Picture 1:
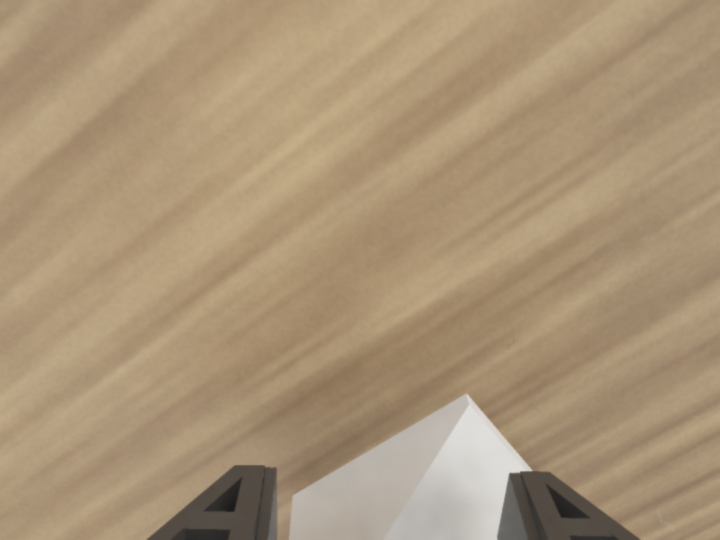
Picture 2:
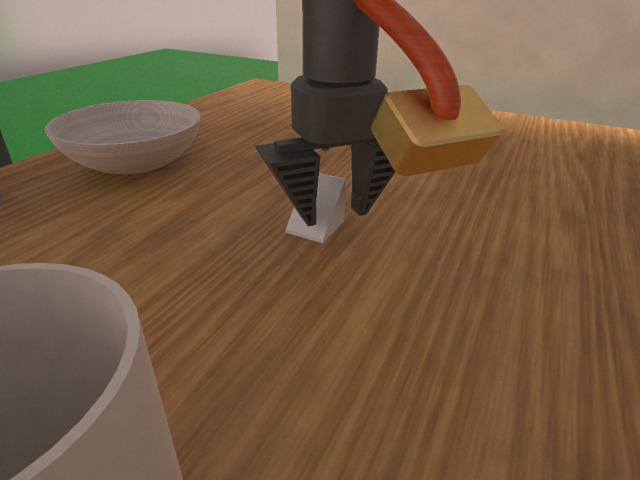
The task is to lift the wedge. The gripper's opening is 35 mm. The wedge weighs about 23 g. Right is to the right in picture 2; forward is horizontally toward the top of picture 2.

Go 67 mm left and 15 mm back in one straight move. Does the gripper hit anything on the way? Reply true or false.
true
